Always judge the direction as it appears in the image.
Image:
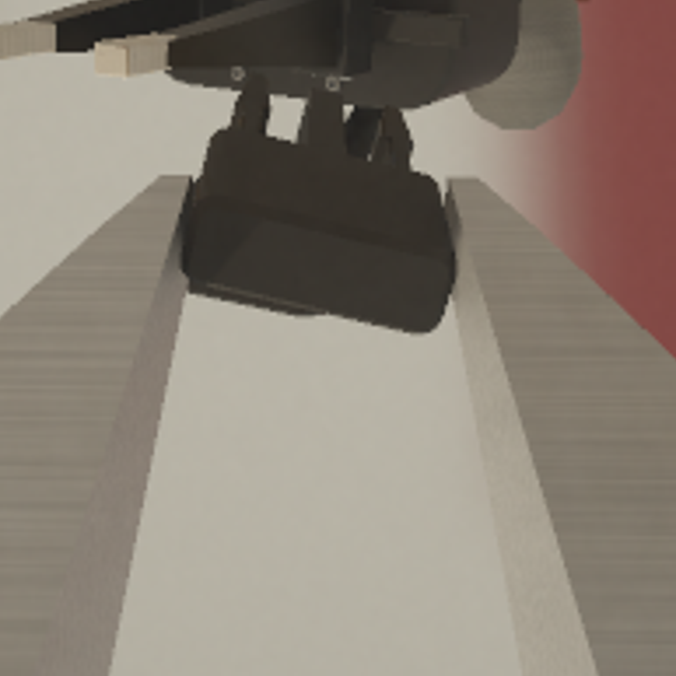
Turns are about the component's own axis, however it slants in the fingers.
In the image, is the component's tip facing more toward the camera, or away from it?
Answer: away
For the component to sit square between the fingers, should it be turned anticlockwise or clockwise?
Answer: anticlockwise
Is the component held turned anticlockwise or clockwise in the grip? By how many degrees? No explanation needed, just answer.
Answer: clockwise, 14 degrees
